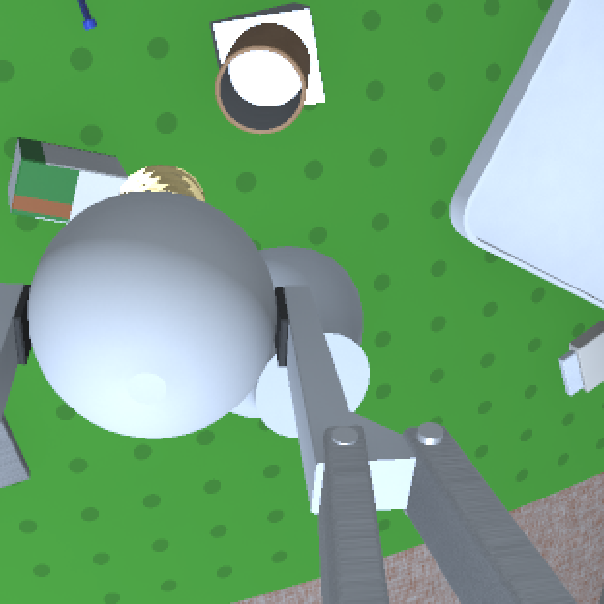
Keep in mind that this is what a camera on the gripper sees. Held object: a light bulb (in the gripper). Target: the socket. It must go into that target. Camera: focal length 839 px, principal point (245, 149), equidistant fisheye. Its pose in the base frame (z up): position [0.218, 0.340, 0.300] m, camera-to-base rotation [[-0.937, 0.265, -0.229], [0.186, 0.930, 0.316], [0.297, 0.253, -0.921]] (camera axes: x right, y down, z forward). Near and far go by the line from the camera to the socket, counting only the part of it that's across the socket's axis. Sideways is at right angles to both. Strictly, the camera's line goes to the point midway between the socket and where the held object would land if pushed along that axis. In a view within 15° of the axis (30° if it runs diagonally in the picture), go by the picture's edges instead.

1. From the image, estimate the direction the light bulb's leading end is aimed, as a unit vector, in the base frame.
[-0.26, -0.05, -0.97]
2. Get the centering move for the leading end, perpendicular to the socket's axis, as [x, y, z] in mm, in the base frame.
[-25.3, -16.6, 11.2]
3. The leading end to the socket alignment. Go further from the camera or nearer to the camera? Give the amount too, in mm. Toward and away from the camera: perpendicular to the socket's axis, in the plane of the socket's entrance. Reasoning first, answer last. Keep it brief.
Leading end at (161, 204), socket at (260, 90)
Gap along the axis ≈ 45.3 mm
Pushed straight in, it lands at (188, 150)
Its miss has a component of 83.1 px further from the camera
Scale that way ≈ 2.86 px/mm
Offset = 83.1 / 2.86 = 29.1 mm
So: 29.1 mm nearer
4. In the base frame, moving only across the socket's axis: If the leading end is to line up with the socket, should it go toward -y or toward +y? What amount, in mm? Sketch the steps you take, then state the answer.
Move to the right ≈ 14.1 mm, along [-0.77, 0.55, 0.34]
Move further from the camera ≈ -29.0 mm, along [0.50, 0.84, -0.22]
y: 14.1 × 0.55 + -29.0 × 0.84 = -16.6 mm
So: 16.6 mm -y
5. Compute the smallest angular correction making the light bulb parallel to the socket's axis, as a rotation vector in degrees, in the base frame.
[3, 9, -1]
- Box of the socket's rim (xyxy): [219, 50, 301, 129]
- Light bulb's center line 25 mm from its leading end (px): (158, 244)
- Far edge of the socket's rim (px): (244, 126)
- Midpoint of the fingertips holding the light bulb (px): (153, 309)
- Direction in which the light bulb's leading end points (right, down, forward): [-0.06, -0.36, 0.93]
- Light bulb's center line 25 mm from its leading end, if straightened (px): (142, 242)
